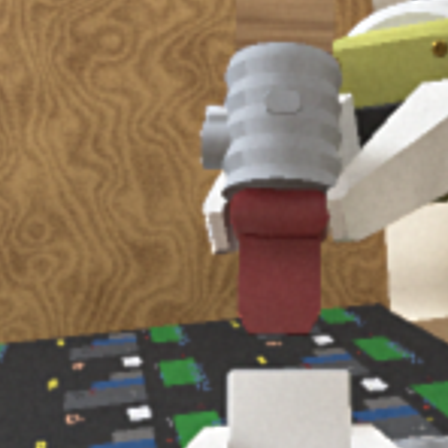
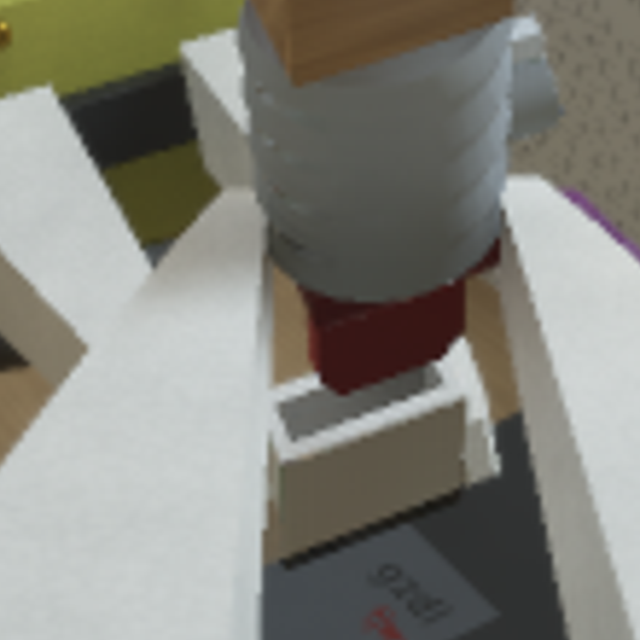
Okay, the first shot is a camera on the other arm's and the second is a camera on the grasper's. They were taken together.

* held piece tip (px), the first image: [278, 334]
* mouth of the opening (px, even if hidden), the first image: [288, 374]
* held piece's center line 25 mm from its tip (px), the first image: [281, 212]
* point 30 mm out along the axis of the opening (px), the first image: [287, 224]
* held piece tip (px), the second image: [388, 369]
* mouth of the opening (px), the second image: [360, 394]
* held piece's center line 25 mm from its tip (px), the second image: [383, 225]
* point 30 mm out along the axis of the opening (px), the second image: [361, 229]
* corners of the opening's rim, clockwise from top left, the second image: [274, 404], [426, 347], [445, 384], [291, 443]
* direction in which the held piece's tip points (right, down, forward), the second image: [0.01, 0.73, 0.68]
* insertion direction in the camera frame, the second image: [-0.02, 0.73, 0.68]
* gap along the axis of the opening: 9 mm
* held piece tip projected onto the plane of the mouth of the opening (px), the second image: [387, 412]
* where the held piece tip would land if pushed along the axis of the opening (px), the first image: [278, 377]
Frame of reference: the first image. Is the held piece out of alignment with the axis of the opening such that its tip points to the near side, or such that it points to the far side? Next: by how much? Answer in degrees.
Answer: far side, 1.0°
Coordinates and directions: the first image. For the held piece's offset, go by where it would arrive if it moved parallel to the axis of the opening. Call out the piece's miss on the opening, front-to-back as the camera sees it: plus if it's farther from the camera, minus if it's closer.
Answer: +3 mm
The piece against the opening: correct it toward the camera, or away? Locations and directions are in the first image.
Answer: toward the camera
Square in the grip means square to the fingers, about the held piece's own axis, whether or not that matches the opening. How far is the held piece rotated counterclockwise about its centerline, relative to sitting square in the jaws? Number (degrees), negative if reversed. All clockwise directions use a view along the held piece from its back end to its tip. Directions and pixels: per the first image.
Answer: +19.7
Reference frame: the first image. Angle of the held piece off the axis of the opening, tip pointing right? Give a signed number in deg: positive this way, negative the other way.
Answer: -1.7
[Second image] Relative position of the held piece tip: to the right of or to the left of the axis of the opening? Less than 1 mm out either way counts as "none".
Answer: right
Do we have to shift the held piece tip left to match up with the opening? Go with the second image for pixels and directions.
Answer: yes
